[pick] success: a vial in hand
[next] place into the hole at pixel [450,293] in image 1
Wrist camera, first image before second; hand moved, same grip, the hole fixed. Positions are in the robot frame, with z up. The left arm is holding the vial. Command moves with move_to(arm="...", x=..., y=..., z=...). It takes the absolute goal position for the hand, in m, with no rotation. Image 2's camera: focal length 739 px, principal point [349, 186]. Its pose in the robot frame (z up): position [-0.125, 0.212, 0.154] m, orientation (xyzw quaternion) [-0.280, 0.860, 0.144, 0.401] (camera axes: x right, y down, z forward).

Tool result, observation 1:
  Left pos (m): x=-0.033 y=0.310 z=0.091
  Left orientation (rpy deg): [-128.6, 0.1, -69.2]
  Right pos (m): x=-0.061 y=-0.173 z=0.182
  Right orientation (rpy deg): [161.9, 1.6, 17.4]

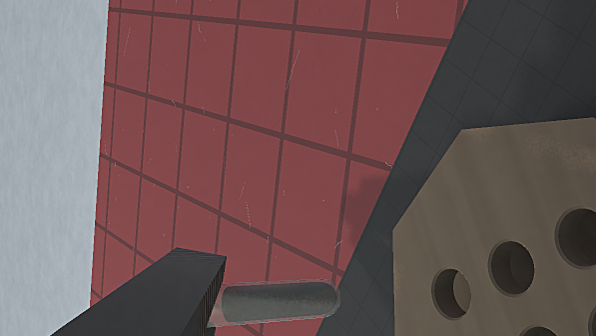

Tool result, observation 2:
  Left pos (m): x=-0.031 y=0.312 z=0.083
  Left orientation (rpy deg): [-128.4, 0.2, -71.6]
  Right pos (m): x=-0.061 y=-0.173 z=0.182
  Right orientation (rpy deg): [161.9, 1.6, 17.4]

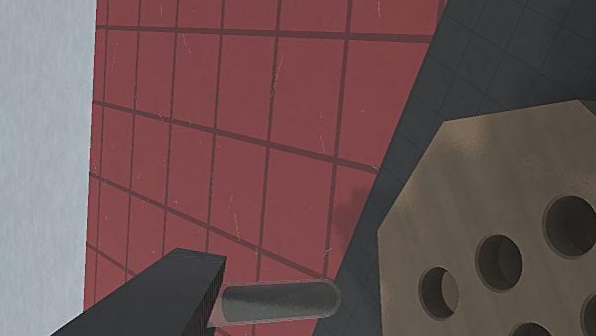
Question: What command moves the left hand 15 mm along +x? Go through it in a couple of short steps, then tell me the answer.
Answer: Now at x=-0.031 y=0.312 z=0.083
Move by x=0.015 y=0.000 z=0.000
x: -0.031 + 0.015 = -0.016
y: 0.312 + 0.000 = 0.312
z: 0.083 + 0.000 = 0.083
Answer: move_to(arm="left", x=-0.016, y=0.312, z=0.083)
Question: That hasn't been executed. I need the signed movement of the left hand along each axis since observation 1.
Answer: x=0.002 y=0.002 z=-0.008
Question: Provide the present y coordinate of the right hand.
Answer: -0.173 m
